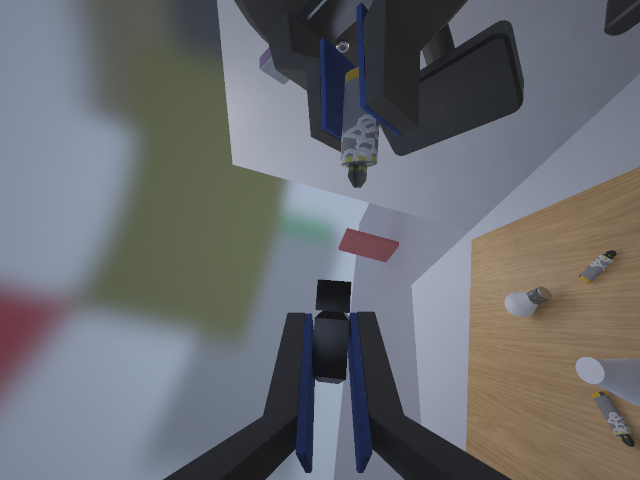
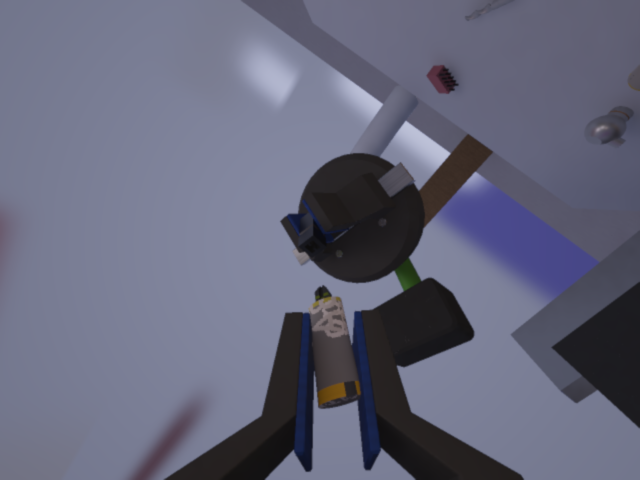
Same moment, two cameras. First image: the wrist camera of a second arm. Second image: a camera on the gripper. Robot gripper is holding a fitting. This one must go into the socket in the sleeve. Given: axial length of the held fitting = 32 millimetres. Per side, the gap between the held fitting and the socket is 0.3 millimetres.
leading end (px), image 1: (356, 187)
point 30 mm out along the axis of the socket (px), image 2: (312, 304)
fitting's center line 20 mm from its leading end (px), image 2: (332, 348)
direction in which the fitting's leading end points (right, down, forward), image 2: [-0.13, -0.65, 0.75]
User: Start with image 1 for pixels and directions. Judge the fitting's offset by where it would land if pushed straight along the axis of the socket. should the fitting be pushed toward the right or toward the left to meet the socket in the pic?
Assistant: toward the left
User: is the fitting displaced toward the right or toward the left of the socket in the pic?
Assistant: toward the right
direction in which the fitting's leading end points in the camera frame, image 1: [-0.06, 1.00, -0.02]
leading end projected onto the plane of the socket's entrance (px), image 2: (319, 240)
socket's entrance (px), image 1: (335, 280)
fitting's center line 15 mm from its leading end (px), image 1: (359, 133)
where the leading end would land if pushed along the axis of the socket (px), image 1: (351, 281)
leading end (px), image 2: (322, 287)
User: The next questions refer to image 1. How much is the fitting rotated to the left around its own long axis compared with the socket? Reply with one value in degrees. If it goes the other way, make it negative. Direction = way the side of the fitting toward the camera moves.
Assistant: 17
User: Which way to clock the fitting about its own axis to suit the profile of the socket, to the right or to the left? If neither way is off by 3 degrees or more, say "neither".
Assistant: right
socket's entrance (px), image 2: (312, 247)
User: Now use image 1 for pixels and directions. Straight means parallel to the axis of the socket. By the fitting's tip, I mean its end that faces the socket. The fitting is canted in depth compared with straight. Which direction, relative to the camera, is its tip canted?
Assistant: Away from the camera
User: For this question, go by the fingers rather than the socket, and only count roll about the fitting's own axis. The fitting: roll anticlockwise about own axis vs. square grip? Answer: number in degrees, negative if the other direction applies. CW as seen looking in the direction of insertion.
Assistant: 21
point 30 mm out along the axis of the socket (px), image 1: (342, 172)
